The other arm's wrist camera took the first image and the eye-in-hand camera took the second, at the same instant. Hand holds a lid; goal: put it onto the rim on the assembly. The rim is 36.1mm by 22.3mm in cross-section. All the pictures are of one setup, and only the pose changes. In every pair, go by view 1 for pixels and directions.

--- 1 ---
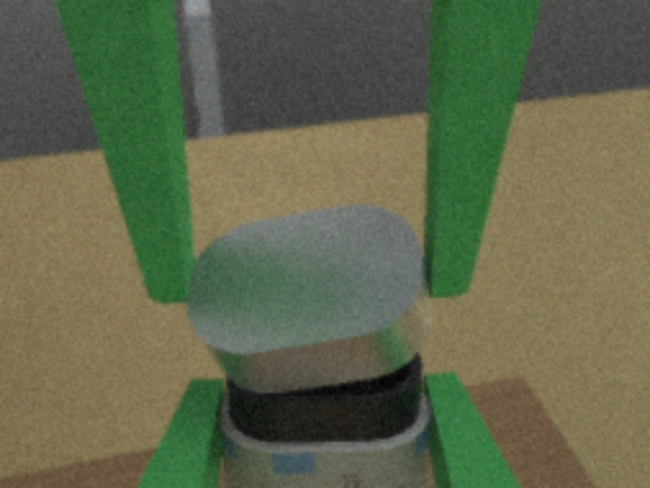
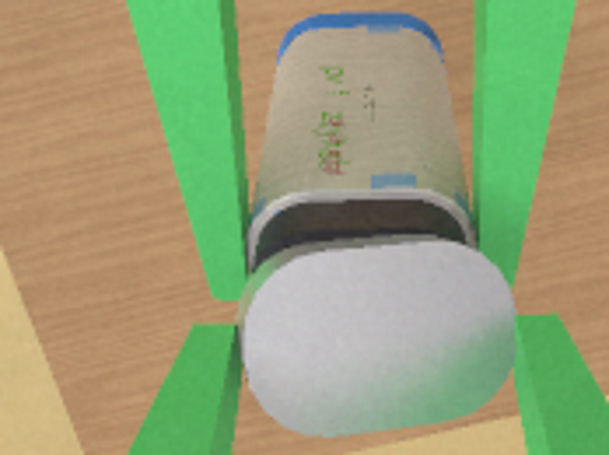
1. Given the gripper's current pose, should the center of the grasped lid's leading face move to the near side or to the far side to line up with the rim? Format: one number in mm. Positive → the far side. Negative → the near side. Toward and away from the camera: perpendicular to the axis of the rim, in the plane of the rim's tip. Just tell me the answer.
0
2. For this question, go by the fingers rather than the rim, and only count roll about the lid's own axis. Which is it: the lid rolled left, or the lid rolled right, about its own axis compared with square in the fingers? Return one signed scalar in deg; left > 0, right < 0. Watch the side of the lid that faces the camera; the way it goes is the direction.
-3
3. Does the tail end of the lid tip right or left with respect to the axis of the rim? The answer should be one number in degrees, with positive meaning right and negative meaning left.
-11
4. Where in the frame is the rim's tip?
[323, 362]
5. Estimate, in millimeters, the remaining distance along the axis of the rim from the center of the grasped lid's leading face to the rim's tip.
9 mm

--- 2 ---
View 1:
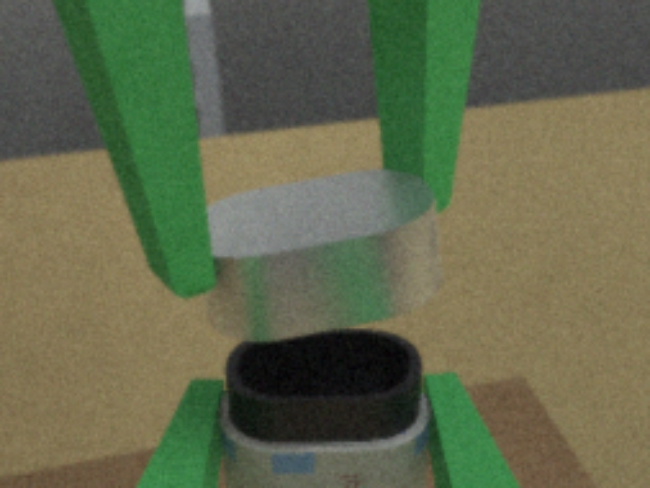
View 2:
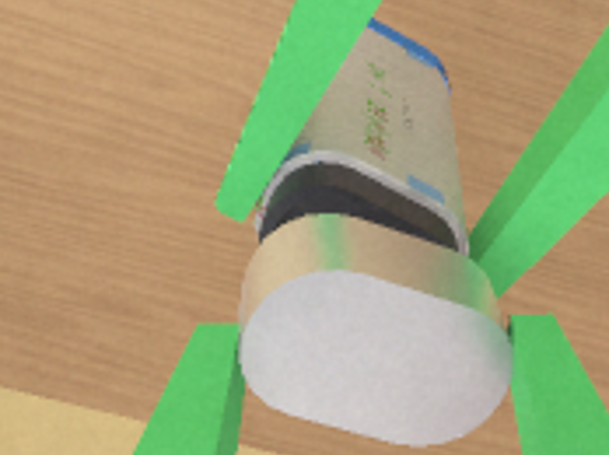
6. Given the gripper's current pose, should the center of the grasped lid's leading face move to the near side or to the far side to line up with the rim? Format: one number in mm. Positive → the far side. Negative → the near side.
5
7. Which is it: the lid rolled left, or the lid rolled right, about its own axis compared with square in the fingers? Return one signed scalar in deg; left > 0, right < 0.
25
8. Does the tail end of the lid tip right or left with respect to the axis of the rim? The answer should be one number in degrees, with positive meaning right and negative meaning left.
-7
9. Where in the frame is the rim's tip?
[323, 362]
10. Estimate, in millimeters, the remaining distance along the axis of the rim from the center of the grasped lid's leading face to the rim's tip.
18 mm

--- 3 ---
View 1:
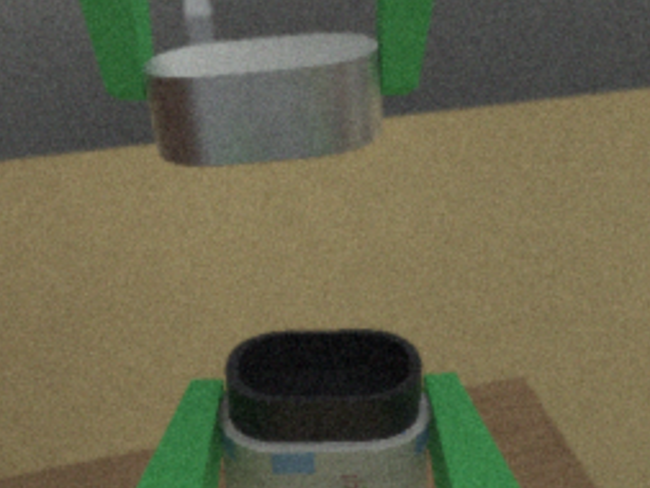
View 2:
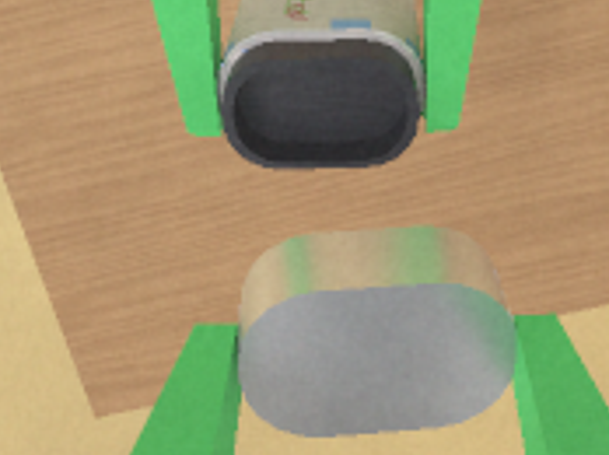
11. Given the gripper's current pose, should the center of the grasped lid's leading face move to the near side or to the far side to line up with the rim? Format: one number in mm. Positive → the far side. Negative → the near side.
-13
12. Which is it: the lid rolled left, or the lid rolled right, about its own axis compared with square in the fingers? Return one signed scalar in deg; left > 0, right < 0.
0
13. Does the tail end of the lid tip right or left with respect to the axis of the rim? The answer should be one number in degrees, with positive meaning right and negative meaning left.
-4
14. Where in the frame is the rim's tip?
[323, 362]
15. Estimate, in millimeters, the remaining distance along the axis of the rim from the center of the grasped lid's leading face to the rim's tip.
39 mm

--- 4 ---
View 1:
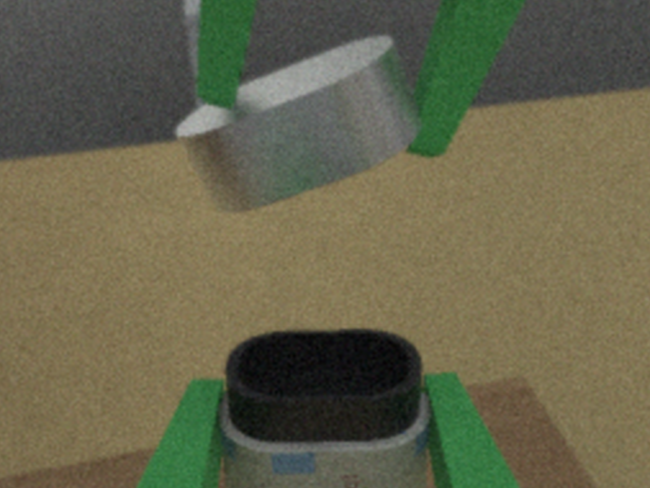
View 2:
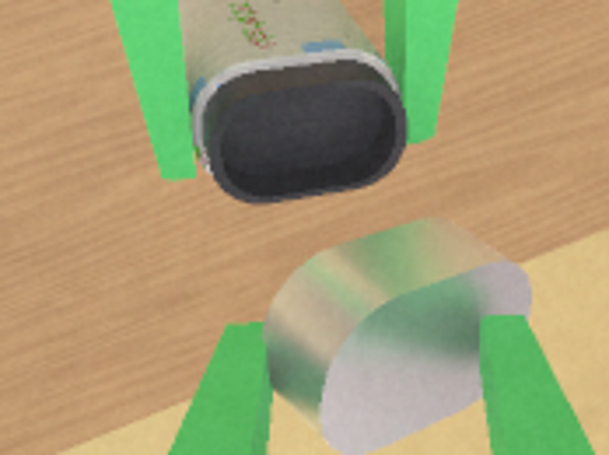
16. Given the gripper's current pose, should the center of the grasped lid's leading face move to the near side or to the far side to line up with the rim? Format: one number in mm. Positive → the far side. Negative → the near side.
-10
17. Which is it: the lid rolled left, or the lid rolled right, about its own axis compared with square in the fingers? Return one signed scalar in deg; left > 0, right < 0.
9
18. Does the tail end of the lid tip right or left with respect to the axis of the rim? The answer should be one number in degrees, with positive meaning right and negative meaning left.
-22
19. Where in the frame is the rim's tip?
[323, 362]
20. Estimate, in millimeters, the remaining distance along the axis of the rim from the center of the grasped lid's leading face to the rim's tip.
35 mm

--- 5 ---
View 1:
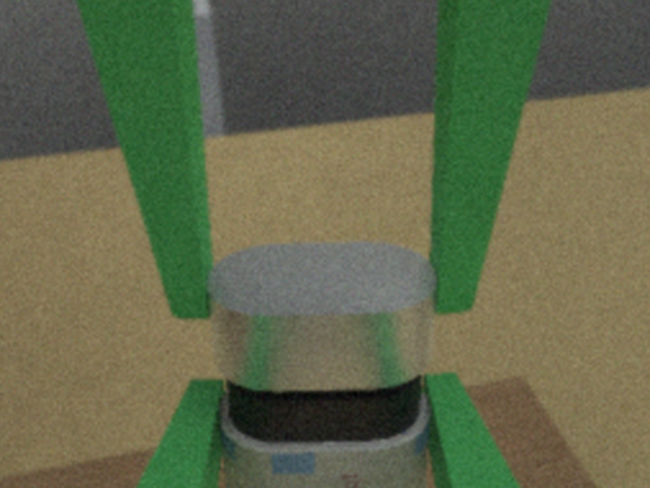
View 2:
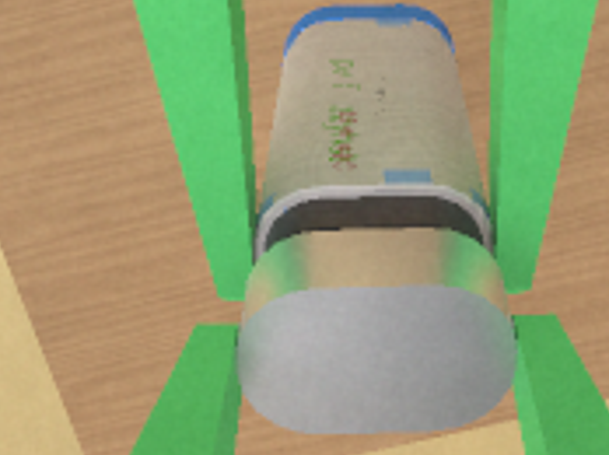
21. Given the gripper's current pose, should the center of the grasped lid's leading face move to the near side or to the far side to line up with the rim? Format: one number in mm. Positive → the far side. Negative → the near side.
0
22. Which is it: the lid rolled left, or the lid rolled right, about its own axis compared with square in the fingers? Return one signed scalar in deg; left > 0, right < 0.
0
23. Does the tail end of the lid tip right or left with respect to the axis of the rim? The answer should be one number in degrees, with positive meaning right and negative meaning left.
0
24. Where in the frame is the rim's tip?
[323, 362]
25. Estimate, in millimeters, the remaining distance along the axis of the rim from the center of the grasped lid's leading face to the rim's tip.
3 mm

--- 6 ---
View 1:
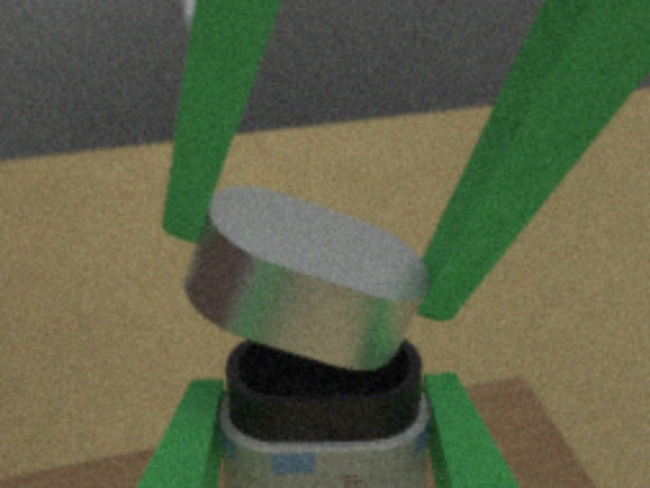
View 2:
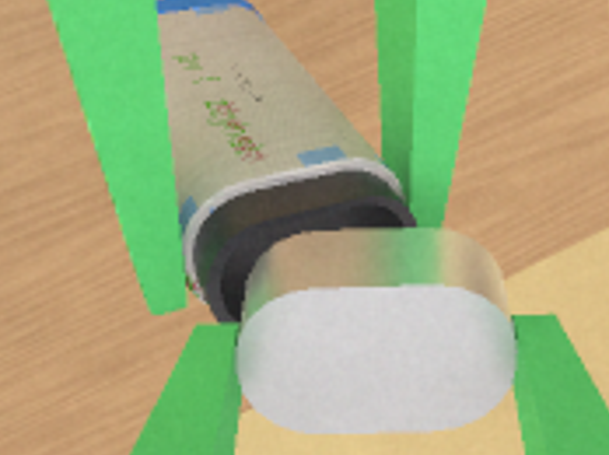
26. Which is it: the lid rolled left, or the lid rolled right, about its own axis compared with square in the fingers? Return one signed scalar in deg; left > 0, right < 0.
0
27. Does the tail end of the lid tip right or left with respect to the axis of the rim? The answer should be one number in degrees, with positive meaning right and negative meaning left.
22
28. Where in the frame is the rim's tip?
[323, 362]
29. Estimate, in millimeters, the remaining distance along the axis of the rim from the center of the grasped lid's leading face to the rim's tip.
11 mm
